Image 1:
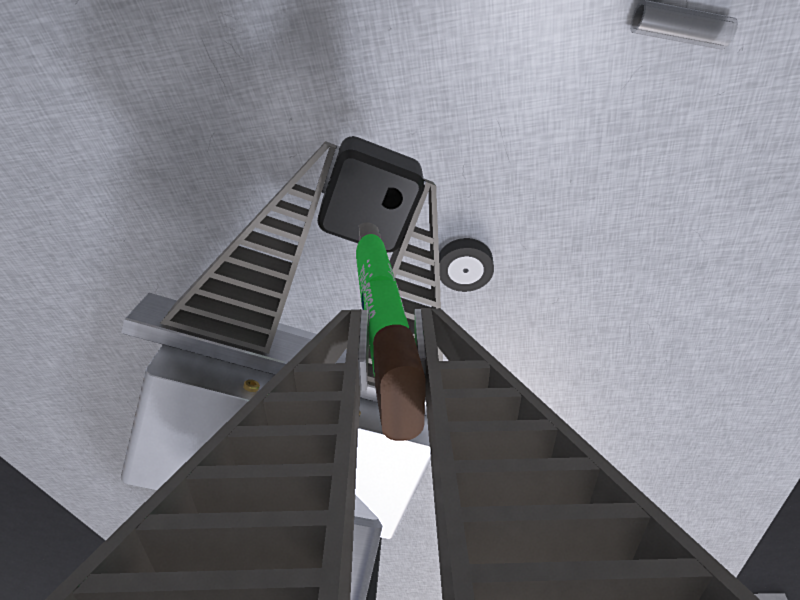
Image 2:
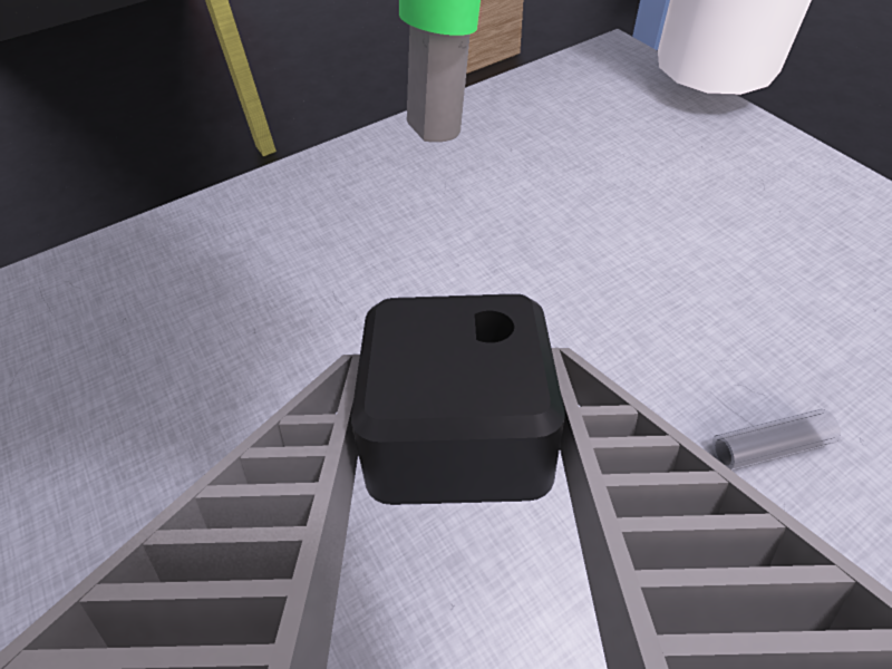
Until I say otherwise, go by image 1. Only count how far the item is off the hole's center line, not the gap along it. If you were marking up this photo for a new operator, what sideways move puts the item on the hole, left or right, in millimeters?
Right, 6.6 mm

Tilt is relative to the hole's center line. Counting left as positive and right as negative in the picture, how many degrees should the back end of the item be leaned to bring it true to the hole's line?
7°

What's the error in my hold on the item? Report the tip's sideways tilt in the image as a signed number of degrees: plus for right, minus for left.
-7°

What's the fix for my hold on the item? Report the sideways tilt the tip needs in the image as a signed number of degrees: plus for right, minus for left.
7°

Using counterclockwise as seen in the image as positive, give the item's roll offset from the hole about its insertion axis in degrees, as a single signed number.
22

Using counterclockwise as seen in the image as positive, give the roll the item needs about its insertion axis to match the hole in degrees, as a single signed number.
-22

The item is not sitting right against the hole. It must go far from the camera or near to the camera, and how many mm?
Far from the camera, by 2.0 mm.

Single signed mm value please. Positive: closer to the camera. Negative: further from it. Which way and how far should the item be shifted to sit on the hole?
-2.0

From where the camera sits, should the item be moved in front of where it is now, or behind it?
behind
